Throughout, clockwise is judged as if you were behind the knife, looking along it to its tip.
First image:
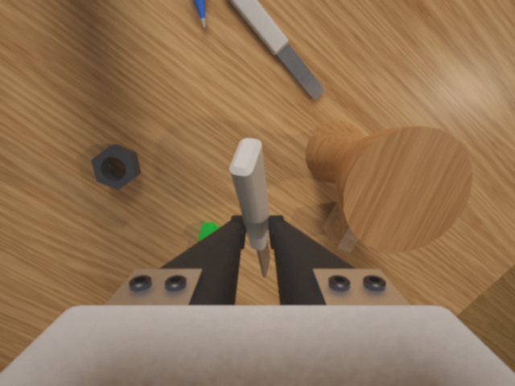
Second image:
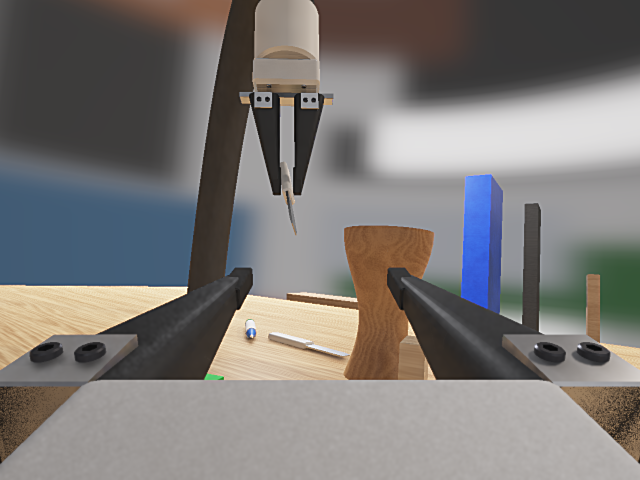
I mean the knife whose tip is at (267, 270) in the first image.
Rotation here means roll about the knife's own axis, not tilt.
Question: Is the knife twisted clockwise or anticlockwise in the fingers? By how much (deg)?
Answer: 15.1° clockwise
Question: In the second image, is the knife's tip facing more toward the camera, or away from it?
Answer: toward
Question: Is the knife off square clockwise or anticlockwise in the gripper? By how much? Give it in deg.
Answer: 15.1° clockwise
